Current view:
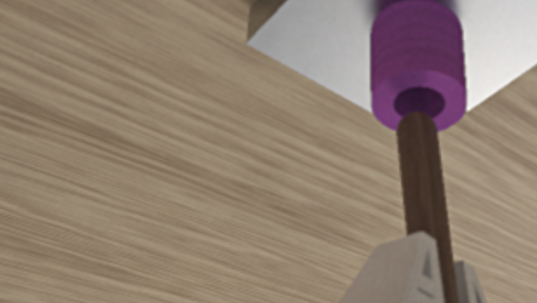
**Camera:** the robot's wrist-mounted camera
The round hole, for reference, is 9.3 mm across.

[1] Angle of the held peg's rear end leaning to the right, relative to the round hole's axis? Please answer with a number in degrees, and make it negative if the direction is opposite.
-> 3.8

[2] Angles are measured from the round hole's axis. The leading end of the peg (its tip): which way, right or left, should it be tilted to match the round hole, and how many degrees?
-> Right, 3.8°

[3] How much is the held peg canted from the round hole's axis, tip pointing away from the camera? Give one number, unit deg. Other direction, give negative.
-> -4.3

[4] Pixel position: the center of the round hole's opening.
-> (419, 104)

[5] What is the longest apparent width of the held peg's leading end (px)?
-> 19

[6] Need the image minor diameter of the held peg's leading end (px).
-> 11

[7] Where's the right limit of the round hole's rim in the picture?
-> (445, 103)

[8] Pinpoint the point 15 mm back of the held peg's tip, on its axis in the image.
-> (423, 190)

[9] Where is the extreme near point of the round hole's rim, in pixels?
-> (418, 86)

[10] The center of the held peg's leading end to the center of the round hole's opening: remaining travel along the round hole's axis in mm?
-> 2 mm

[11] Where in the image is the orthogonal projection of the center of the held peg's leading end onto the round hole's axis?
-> (419, 113)

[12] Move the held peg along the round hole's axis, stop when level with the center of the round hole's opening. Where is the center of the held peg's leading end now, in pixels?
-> (414, 106)
